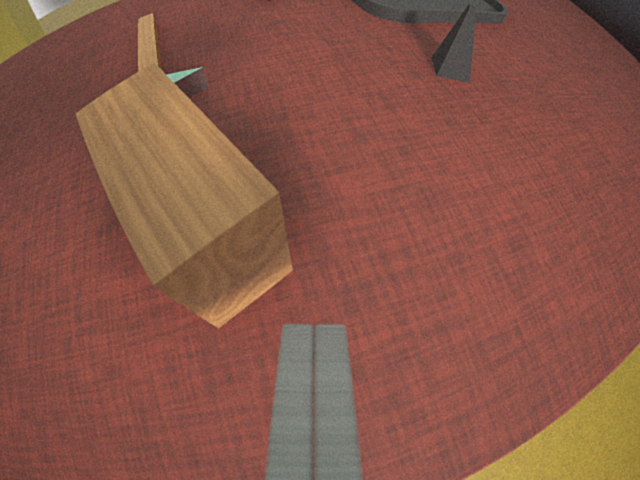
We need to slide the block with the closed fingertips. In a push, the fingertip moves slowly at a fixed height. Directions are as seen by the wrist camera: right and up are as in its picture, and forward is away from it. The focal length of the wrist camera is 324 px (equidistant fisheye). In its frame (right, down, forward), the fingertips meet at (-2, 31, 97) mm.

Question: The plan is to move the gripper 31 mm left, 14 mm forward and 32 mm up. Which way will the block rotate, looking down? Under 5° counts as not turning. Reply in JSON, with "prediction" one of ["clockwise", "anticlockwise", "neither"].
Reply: {"prediction": "neither"}
